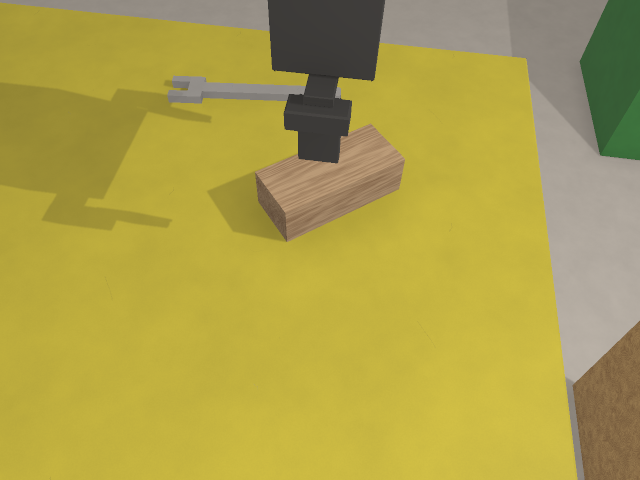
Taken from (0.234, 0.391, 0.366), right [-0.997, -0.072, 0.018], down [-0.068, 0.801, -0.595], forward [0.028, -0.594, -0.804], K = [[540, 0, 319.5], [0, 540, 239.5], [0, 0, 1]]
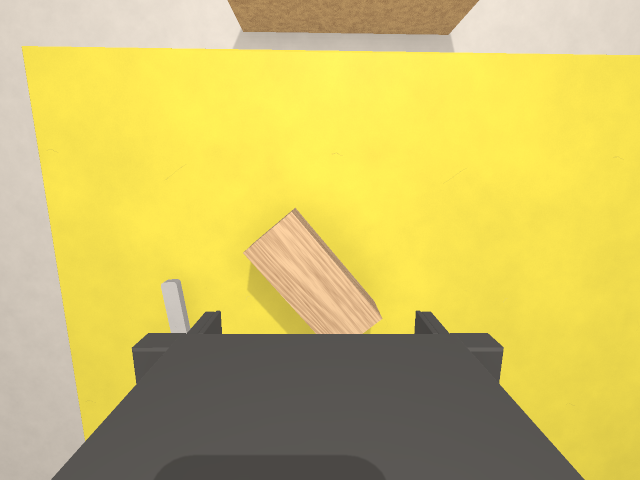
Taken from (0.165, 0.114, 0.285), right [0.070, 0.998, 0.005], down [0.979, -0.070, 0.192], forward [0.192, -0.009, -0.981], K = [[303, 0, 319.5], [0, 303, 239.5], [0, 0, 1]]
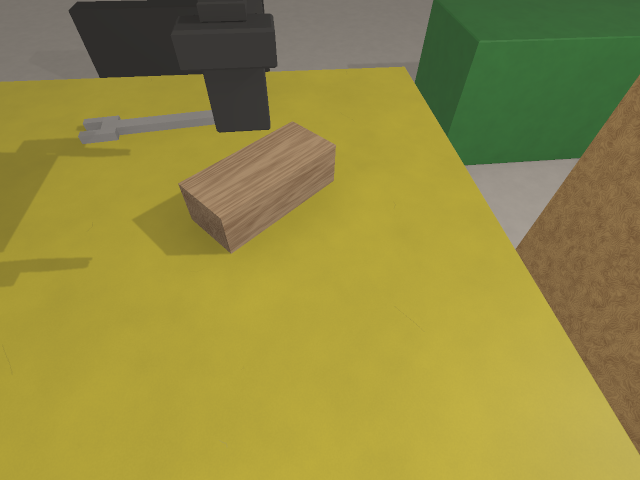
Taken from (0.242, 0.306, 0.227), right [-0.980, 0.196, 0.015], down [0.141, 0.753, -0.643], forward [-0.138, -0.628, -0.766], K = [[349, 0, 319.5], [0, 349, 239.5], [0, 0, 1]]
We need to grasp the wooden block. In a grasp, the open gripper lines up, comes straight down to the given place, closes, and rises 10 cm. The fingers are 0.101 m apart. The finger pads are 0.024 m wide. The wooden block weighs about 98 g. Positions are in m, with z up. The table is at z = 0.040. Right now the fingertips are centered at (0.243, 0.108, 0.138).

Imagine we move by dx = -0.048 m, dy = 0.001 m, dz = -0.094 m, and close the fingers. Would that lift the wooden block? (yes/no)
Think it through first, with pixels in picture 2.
Open fingertips: (252, 218) and (378, 218)
Their height above the table: 0.004 m
Way in: clear.
The fingers overlap it by 0.030 m from their tips.
They meet a corner or a slope.
That's too steep for friction to hold.
Answer: no

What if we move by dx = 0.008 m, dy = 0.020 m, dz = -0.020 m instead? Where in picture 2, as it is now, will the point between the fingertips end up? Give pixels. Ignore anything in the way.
(352, 325)

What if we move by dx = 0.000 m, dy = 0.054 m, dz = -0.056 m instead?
(394, 287)
